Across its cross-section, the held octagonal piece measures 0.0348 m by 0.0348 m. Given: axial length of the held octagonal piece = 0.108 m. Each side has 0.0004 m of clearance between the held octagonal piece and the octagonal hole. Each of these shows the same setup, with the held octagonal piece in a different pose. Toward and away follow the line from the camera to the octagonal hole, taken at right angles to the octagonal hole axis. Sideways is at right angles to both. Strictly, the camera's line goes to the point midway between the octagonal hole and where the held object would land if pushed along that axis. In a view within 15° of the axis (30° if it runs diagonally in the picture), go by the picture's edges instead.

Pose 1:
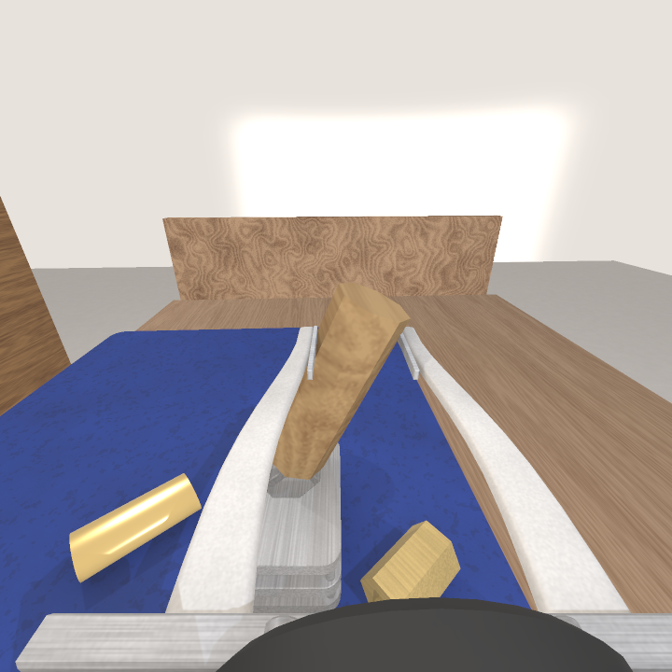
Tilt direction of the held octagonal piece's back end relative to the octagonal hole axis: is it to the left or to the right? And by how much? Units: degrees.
Right, 23°

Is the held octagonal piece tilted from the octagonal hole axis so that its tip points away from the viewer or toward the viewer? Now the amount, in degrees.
Away, 6°

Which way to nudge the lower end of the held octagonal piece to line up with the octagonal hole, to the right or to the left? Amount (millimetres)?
Left, 4.2 mm
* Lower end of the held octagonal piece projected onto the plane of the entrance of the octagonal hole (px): [296, 463]

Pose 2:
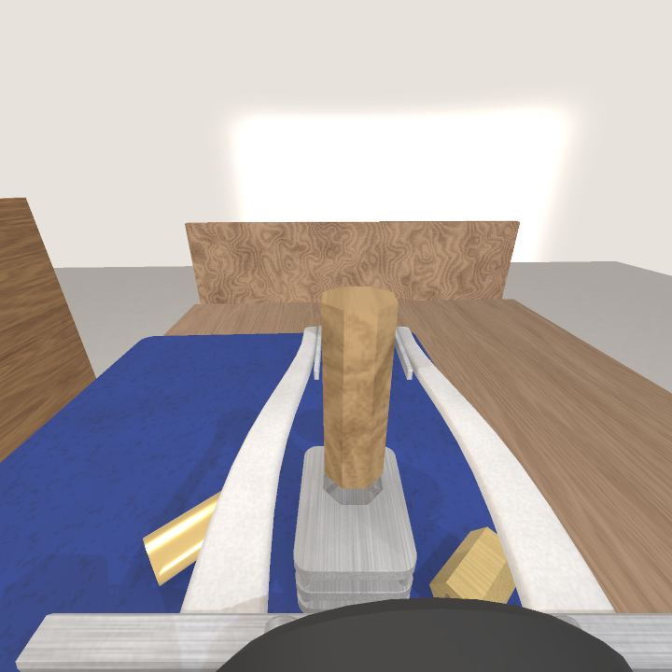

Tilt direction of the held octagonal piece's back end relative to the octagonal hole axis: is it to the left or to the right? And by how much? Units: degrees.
0°

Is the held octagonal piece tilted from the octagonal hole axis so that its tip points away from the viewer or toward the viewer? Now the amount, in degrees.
0°

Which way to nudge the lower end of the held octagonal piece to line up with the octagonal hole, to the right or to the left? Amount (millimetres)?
0.0 mm
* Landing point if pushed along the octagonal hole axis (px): [352, 478]

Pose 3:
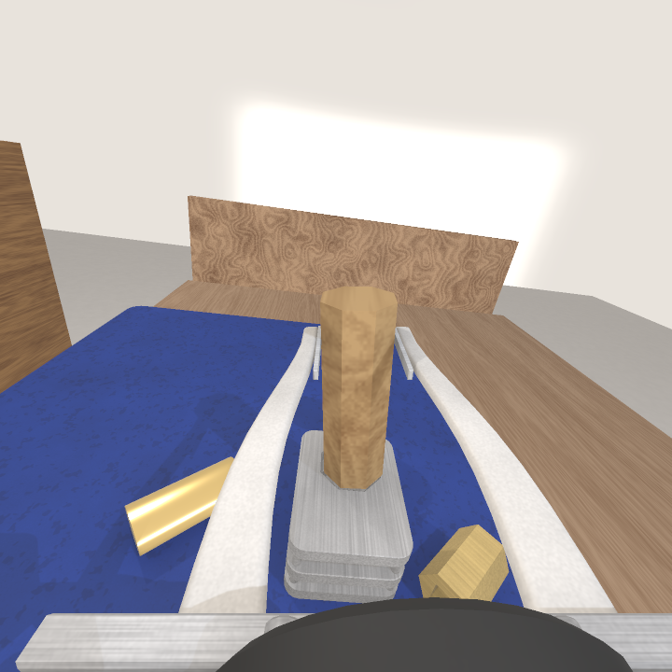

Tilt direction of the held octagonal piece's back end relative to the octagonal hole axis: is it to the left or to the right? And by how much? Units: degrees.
Left, 7°

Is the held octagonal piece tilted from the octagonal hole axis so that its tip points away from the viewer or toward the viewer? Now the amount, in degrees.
Away, 2°

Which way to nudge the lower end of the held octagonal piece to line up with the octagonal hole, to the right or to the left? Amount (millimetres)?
Left, 1.7 mm
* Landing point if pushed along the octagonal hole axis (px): [352, 467]

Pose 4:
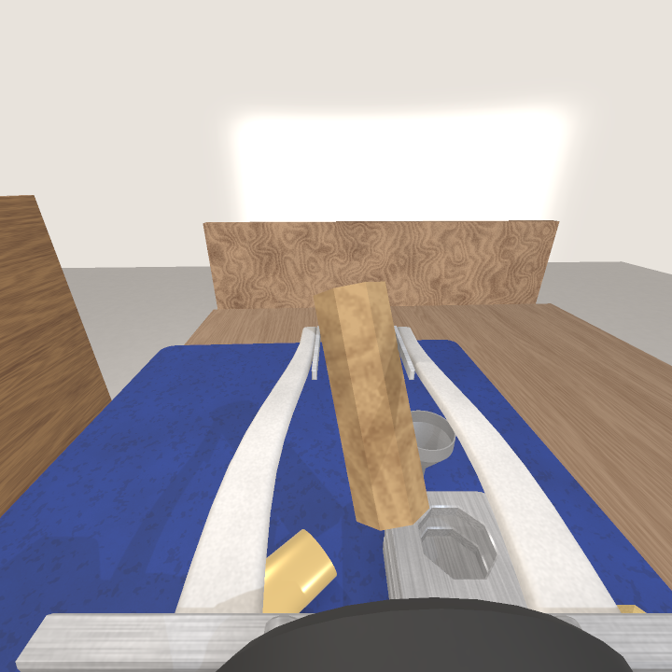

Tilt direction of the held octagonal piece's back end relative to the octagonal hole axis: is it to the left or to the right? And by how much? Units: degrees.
Left, 20°

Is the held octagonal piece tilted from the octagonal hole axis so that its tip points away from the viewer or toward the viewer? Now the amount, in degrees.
Toward, 20°

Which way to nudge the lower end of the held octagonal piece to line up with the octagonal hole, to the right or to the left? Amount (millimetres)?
Right, 33.0 mm
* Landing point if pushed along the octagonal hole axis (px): [387, 533]

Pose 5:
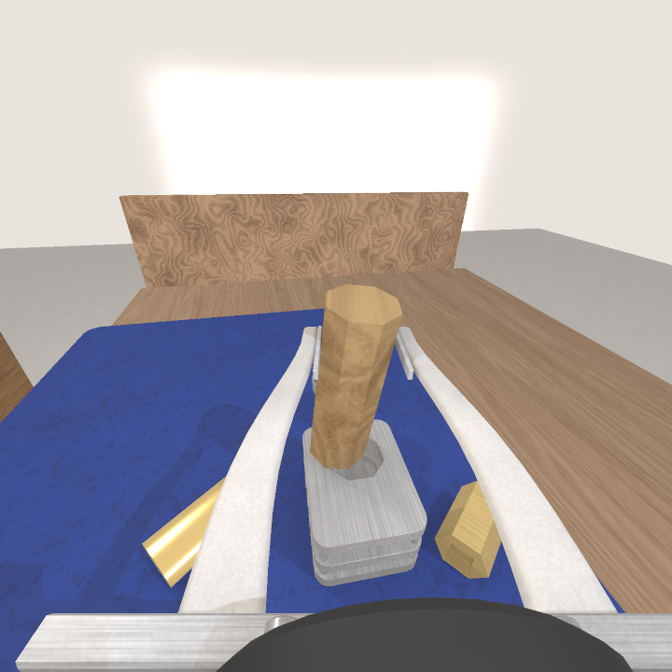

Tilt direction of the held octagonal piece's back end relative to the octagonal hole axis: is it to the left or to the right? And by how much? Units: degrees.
Right, 6°

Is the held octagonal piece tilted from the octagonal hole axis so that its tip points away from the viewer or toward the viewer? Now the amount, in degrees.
Away, 5°

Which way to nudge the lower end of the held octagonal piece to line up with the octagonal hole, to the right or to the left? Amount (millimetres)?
Right, 11.7 mm
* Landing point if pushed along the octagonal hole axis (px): [336, 448]

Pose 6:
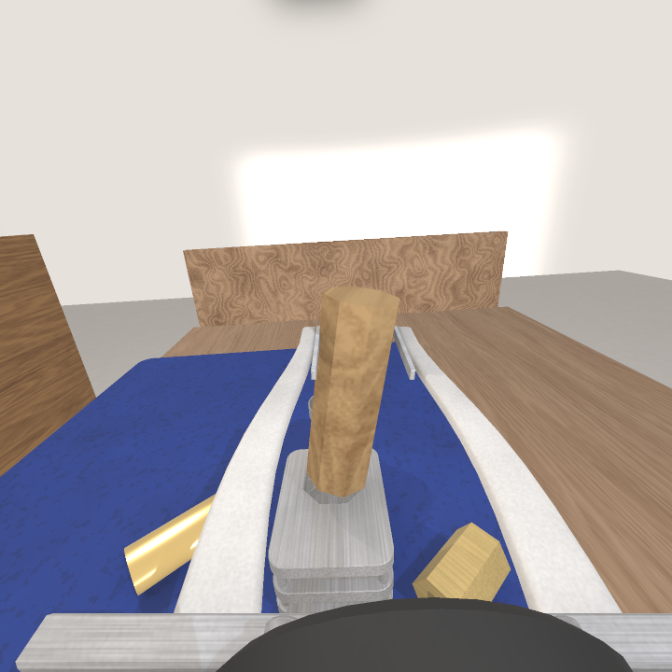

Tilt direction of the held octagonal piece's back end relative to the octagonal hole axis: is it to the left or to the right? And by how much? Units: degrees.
Right, 9°

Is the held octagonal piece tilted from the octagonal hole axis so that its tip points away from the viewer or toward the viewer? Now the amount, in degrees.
Away, 1°

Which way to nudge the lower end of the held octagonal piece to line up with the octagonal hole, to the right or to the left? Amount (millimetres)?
Left, 2.9 mm
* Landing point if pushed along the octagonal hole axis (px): [338, 485]
